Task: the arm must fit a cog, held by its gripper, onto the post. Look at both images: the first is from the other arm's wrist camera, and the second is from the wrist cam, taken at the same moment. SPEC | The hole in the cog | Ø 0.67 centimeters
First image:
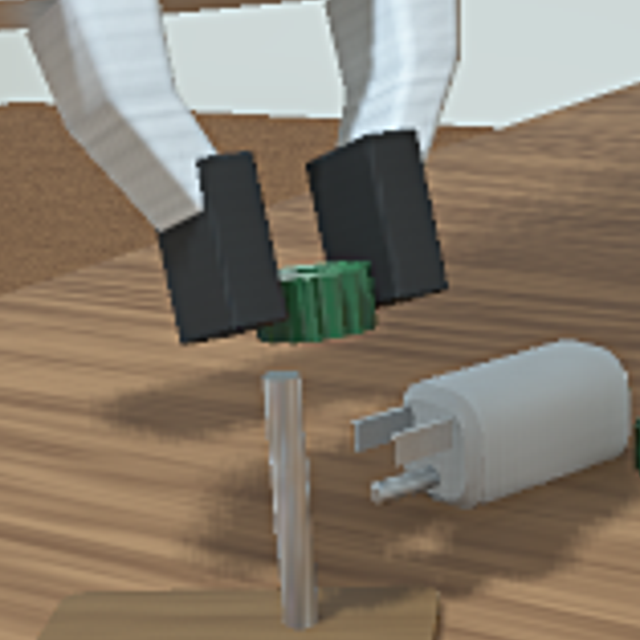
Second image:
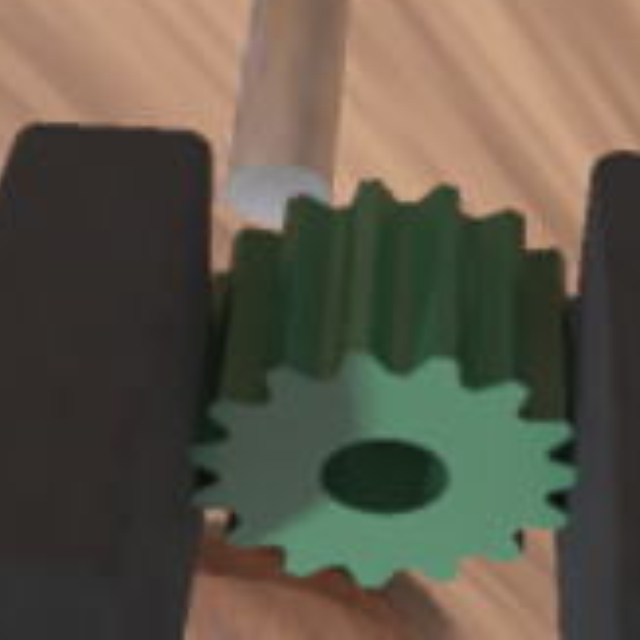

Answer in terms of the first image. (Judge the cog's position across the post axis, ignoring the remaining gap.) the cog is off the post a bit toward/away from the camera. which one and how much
away, 2.7 mm

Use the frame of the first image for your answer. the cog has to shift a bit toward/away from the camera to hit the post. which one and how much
toward, 2.7 mm

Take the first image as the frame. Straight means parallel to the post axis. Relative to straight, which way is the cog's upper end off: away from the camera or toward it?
Its upper end is off away from the camera.

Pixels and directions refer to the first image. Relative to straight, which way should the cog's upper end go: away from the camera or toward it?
Its upper end should go toward the camera.

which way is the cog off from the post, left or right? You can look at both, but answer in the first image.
right
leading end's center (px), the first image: (317, 332)
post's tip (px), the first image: (281, 375)
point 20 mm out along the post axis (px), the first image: (271, 258)
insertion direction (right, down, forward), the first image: [0.04, 0.92, 0.39]
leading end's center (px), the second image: (394, 302)
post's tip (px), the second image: (278, 195)
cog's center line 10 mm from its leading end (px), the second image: (385, 468)
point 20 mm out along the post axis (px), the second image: (234, 549)
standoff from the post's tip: 6.2 mm
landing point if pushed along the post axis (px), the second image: (400, 204)
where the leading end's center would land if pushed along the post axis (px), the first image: (320, 368)

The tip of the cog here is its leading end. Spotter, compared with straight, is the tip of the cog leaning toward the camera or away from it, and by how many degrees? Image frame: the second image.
Away from the camera, 7°
